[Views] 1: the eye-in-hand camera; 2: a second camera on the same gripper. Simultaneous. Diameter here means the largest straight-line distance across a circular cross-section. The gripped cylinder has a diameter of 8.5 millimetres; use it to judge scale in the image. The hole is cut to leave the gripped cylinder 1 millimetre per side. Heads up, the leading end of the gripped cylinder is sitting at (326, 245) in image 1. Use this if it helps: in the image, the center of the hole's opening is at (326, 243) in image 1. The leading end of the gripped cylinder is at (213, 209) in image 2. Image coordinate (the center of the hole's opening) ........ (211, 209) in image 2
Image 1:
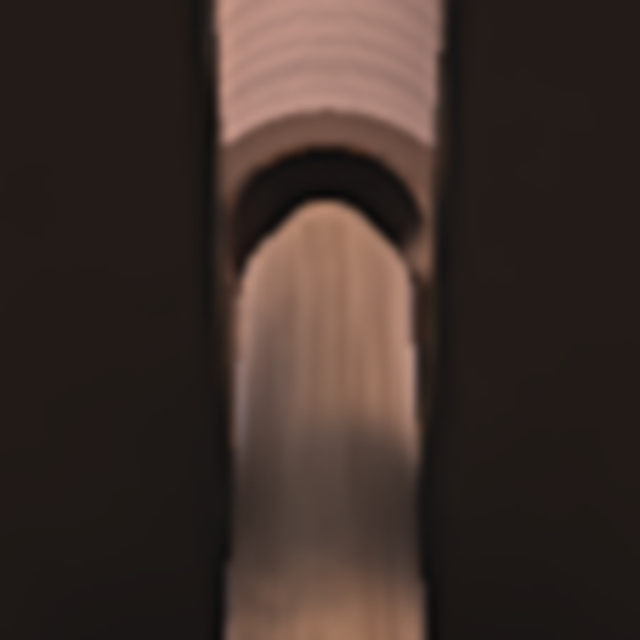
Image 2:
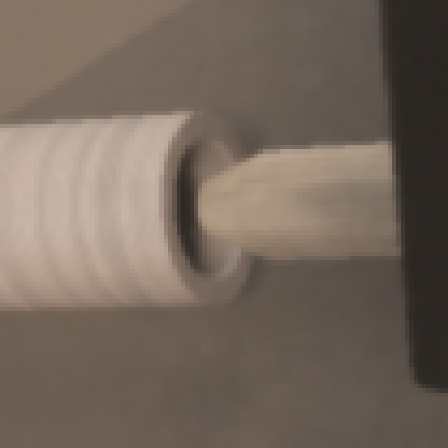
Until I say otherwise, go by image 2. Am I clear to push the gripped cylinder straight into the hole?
Yes. It's lined up and straight, so slide it straight in.
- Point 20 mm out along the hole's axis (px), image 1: (324, 461)
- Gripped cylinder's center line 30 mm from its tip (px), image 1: (325, 589)
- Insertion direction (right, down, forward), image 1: [0.02, -0.67, 0.74]
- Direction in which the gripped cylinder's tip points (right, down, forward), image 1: [0.02, -0.67, 0.74]
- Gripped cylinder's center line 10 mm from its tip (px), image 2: (329, 202)
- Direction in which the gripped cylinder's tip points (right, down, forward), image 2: [-0.93, 0.01, 0.36]
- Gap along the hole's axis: 0 mm
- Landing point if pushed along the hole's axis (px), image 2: (211, 209)
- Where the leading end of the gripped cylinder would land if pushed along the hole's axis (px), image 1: (326, 243)
